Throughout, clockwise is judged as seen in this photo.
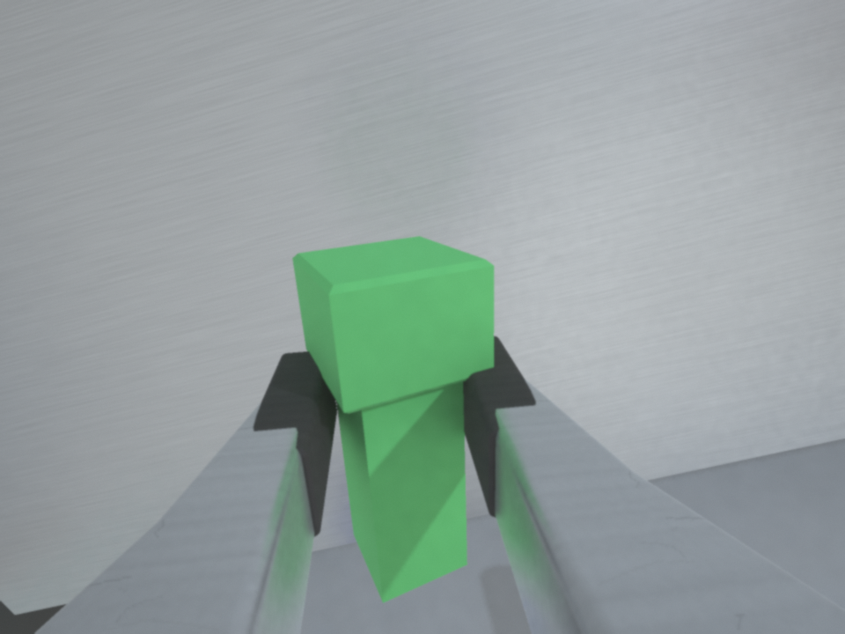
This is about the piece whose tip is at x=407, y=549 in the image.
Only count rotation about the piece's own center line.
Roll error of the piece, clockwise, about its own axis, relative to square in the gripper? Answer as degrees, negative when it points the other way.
-20
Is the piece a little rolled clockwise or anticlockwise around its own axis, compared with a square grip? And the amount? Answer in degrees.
Anticlockwise, 20°
